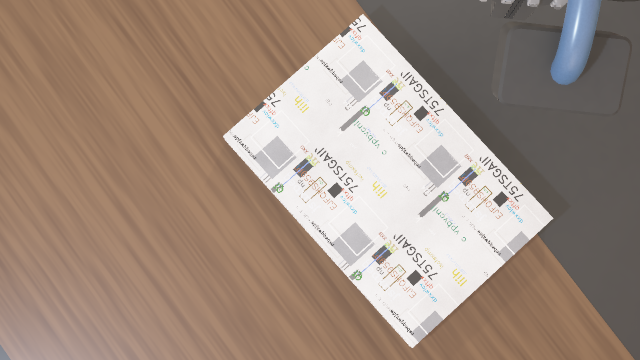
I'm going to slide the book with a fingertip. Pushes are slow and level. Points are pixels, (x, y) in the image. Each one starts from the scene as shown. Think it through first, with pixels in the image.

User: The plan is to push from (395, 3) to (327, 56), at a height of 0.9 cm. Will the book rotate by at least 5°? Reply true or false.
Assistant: Center of mass: (386, 178)
Looking along the push, its line passes 10.3 cm right of the center of mass.
Pushing on the right turns it counterclockwise.
Answer: true

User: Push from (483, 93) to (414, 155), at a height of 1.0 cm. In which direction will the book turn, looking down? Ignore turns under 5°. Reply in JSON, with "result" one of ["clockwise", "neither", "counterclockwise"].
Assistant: Center of mass: (386, 178)
Looking along the push, its line passes 0.1 cm left of the center of mass.
That leaves almost no lever to turn it.
Answer: {"result": "neither"}
